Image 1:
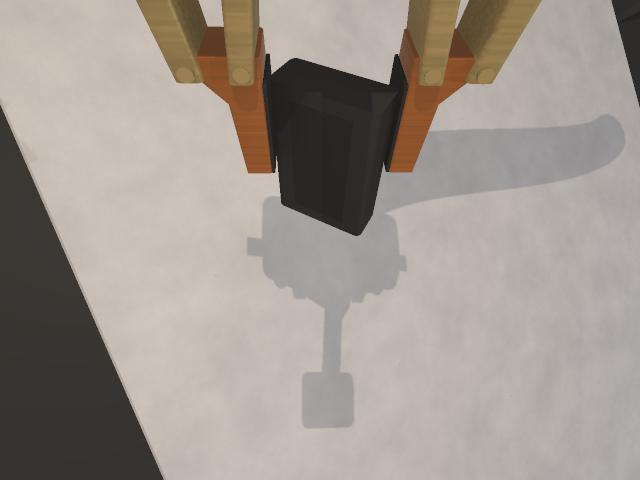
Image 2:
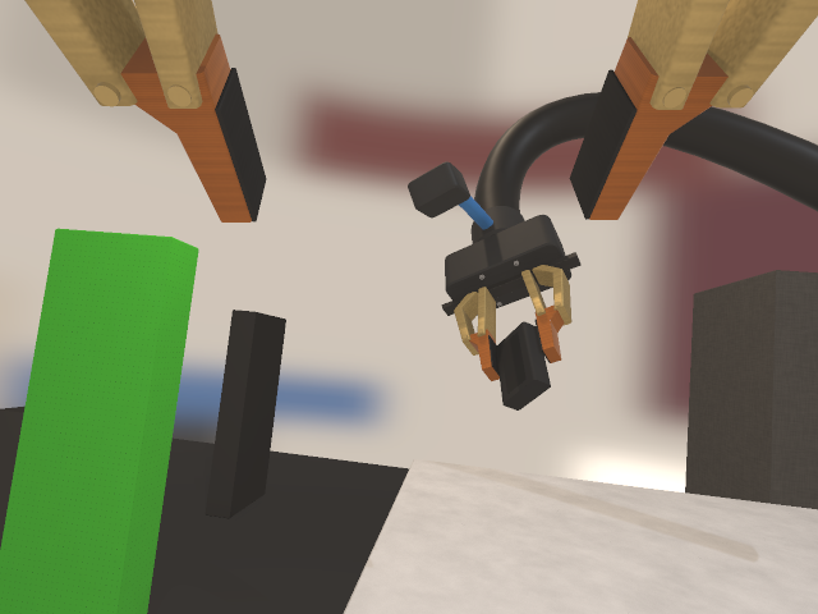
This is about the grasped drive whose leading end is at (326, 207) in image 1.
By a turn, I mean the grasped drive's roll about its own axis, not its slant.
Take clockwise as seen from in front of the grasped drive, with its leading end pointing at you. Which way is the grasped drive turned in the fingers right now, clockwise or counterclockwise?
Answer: counterclockwise
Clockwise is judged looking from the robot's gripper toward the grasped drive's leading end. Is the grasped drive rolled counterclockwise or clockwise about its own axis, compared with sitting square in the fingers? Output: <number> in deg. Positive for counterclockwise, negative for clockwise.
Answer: -30
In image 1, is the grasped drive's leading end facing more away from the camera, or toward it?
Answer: away
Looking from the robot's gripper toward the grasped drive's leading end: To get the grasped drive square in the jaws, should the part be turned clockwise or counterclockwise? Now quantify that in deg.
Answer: 30 deg counterclockwise
